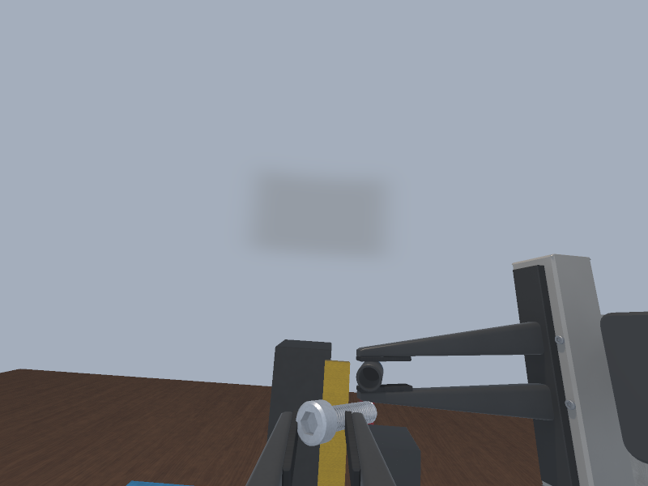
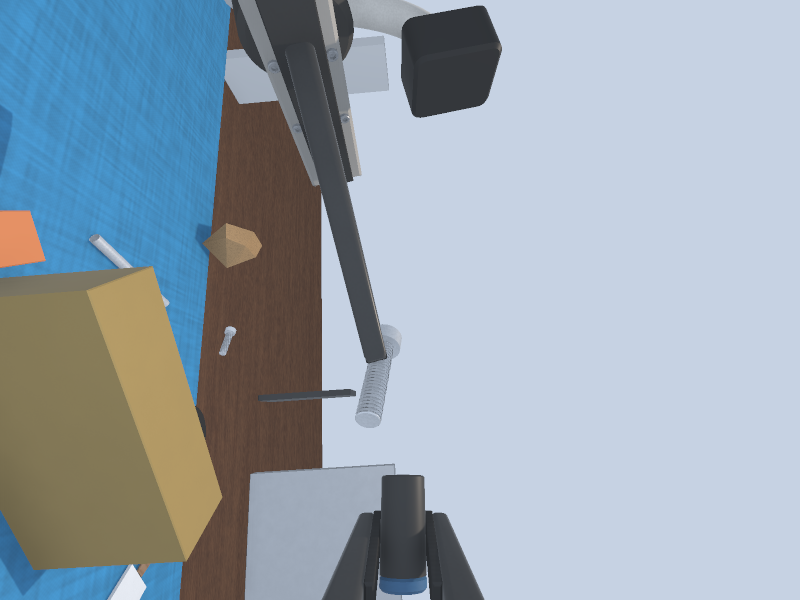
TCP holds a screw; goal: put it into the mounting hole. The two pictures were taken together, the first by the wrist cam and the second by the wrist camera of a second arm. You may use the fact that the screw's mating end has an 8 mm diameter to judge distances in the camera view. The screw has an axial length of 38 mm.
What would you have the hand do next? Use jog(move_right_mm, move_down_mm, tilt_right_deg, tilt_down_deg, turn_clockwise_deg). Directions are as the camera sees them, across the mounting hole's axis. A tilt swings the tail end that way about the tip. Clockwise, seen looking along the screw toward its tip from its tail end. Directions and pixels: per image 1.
jog(-0.6, -10.4, 25, 6, 0)
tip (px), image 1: [368, 411]
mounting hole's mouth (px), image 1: [368, 378]
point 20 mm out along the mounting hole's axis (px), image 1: [365, 386]
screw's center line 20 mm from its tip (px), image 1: [340, 417]
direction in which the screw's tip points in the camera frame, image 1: [0.60, 0.30, 0.74]
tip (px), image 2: [367, 420]
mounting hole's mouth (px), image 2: [403, 475]
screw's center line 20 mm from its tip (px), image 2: [378, 370]
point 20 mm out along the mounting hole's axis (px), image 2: [403, 403]
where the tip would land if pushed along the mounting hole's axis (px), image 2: [365, 475]
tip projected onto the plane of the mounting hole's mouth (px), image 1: [371, 403]
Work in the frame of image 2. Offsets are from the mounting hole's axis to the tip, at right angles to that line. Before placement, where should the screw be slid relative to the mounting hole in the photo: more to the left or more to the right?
It should be slid more to the right.
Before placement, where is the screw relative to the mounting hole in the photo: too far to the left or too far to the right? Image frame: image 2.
It's too far to the left.
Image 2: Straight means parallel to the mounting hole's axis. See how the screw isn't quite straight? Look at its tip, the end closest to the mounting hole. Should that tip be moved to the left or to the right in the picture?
Right
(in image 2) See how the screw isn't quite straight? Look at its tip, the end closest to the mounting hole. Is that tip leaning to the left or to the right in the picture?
Left
